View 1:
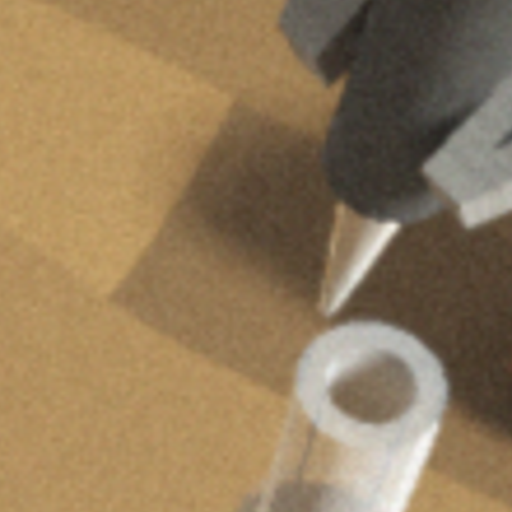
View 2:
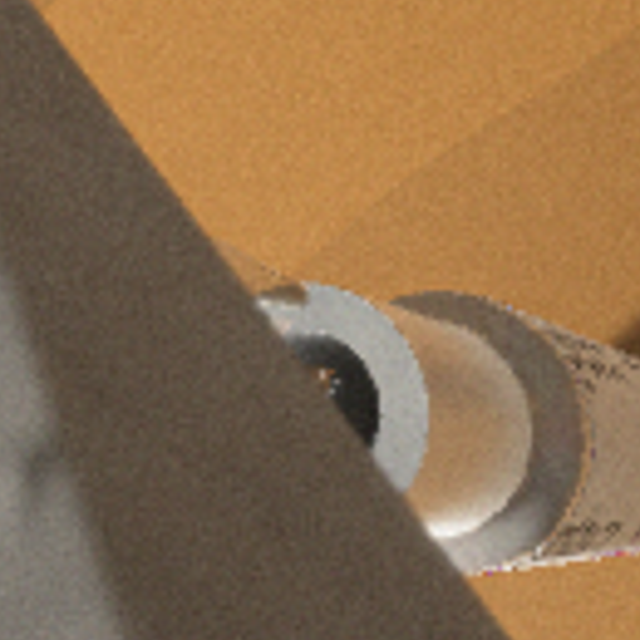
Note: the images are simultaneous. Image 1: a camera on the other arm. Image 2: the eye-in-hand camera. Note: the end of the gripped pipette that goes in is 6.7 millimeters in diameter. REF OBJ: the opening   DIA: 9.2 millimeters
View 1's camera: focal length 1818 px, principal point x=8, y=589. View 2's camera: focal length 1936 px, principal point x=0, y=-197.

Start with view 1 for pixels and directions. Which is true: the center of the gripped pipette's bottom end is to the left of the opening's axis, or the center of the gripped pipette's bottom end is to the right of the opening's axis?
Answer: Left
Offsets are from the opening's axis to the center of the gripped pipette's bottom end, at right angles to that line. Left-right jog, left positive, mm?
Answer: -6 mm
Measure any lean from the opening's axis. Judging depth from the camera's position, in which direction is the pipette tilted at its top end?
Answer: Toward the camera's position
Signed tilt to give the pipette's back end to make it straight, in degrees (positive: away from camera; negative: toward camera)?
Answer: +11°
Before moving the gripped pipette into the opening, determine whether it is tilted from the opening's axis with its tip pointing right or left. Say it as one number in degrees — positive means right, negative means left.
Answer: -4
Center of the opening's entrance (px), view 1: x=371, y=385
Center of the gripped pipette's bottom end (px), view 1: x=326, y=308
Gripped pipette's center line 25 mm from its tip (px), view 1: x=378, y=189
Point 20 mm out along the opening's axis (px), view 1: x=412, y=268
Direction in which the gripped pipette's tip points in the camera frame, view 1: [0.00, 0.24, 0.97]
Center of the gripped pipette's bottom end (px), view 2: x=297, y=295
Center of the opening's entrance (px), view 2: x=305, y=409
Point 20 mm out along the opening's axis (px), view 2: x=190, y=393
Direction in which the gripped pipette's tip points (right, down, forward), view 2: [0.59, 0.34, 0.73]
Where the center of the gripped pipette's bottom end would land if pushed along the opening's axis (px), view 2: x=355, y=313
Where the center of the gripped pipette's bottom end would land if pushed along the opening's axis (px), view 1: x=307, y=374
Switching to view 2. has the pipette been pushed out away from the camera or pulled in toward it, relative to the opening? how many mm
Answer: pulled in toward the camera, 2 mm
